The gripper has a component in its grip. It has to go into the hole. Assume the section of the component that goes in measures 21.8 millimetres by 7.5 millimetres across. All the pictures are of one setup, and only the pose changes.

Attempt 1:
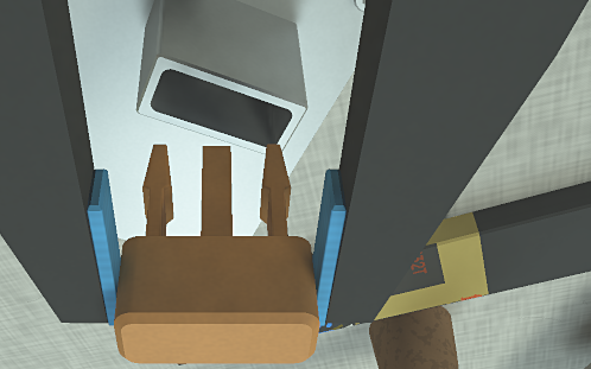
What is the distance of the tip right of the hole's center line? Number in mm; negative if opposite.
-0.9

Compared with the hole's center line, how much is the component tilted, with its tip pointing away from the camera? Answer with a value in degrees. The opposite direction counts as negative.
0

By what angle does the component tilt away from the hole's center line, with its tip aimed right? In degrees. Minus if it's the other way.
0

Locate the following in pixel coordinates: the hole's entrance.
[221, 110]

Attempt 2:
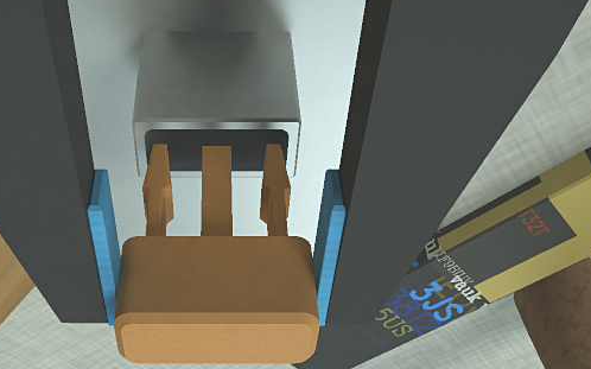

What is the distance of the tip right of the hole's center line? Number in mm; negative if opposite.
0.0

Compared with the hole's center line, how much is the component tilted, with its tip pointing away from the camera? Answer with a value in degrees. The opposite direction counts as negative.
0

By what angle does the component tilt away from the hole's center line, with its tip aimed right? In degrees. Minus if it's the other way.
0

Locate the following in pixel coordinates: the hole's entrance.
[216, 150]
